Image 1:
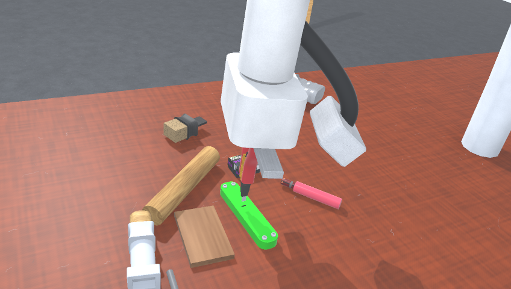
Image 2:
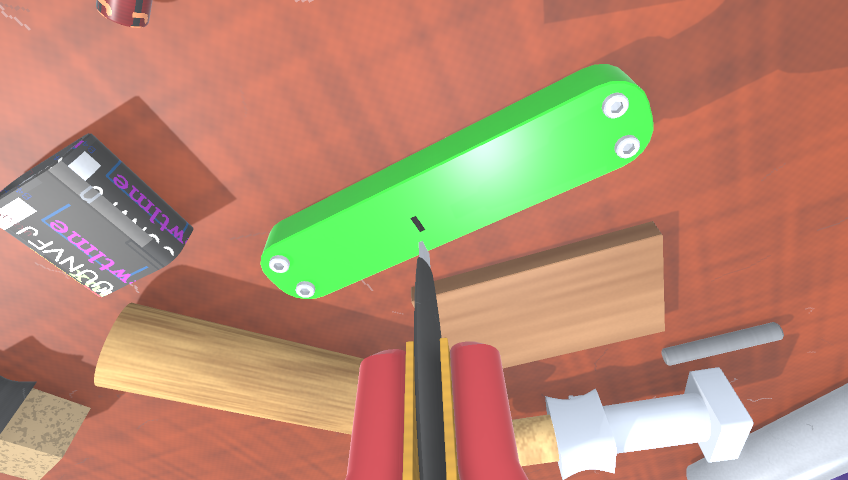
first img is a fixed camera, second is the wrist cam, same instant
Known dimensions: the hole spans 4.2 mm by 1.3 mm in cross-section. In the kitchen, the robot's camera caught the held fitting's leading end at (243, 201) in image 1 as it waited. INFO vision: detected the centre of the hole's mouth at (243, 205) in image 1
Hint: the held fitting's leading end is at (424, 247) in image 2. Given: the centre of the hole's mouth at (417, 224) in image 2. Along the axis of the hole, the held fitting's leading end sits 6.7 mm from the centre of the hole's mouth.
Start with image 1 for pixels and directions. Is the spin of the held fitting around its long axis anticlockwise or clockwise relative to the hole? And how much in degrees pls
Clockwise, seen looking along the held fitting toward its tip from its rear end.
7 deg clockwise
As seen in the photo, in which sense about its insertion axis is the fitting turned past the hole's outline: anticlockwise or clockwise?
clockwise
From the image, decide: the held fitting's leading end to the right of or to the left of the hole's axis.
Left
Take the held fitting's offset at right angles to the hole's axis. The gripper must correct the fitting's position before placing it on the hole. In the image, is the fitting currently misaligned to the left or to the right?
To the left
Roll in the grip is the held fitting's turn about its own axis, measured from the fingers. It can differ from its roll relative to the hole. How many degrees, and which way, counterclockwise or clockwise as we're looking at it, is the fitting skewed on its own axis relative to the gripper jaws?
14 degrees counterclockwise
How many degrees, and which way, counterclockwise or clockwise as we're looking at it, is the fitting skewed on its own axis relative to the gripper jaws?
14 degrees counterclockwise
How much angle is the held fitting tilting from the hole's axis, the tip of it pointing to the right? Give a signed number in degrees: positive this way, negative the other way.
0
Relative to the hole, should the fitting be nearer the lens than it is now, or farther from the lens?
Farther
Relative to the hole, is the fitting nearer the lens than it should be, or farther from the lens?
Nearer
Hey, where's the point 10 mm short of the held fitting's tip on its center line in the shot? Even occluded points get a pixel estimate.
(244, 192)
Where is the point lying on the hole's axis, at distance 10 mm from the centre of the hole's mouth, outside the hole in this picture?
(244, 197)
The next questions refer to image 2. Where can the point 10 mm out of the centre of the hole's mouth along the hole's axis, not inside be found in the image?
(419, 256)
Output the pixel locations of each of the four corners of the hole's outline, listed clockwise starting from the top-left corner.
(410, 218), (415, 215), (425, 229), (420, 232)
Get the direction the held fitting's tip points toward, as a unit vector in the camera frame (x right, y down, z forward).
[-0.03, -0.63, 0.77]
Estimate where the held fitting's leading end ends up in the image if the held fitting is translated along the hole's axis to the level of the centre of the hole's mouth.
(422, 226)
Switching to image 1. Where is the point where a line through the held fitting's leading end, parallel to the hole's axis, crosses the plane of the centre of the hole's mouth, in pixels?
(242, 206)
